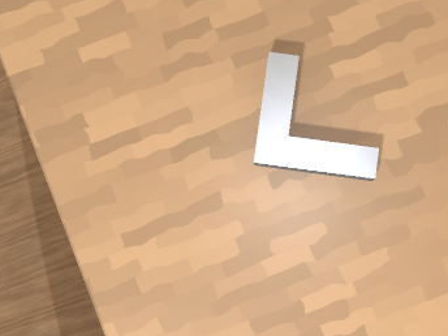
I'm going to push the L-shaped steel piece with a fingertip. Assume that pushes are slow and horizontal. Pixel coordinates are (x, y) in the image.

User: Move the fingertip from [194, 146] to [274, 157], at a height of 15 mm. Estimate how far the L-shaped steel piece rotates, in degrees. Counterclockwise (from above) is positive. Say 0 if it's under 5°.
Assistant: 20
